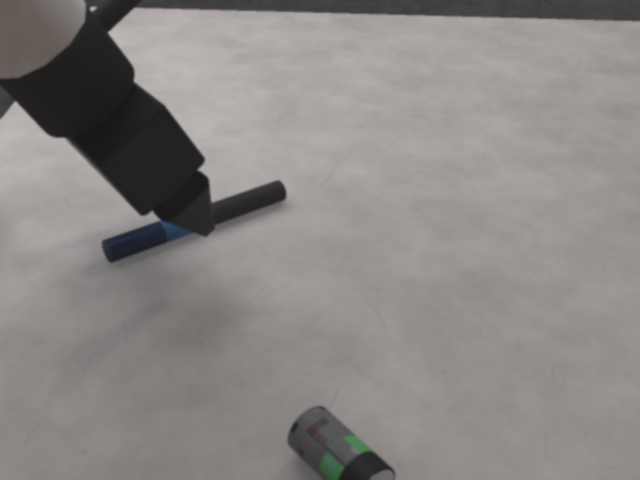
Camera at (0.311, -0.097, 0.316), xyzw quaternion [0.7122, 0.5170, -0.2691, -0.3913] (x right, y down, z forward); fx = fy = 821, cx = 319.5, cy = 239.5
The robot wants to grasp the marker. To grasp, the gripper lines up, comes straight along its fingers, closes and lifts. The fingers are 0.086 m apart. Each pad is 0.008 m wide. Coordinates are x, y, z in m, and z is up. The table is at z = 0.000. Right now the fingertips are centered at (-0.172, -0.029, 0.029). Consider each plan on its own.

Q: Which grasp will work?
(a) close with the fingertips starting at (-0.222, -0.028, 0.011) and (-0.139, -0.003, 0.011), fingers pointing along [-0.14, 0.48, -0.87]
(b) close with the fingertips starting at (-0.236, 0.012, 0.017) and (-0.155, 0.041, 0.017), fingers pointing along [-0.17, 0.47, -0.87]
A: (a)

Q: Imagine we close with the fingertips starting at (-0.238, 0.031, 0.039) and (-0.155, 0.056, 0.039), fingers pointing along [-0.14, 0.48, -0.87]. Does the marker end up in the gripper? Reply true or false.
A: false

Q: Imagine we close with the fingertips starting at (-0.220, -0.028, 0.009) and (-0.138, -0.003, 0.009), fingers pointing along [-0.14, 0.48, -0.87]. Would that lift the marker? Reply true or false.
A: true

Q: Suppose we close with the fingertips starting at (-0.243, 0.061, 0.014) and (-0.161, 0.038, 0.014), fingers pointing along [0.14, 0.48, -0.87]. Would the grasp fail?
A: Yes.

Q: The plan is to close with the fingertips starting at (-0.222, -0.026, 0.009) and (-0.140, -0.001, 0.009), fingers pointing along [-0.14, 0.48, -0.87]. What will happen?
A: It's held firmly, and lifts cleanly.

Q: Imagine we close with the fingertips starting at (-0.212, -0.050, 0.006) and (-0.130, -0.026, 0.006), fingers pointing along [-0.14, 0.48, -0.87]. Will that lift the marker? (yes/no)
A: yes

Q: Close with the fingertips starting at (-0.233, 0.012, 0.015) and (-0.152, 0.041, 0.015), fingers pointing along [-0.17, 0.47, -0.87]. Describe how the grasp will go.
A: It slips out of the fingers as they lift.

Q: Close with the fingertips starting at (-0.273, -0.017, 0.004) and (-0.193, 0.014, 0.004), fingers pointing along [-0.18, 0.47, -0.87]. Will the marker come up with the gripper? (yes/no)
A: no

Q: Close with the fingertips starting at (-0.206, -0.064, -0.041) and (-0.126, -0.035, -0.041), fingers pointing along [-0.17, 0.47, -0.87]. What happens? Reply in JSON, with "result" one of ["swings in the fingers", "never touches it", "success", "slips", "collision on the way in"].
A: {"result": "collision on the way in"}
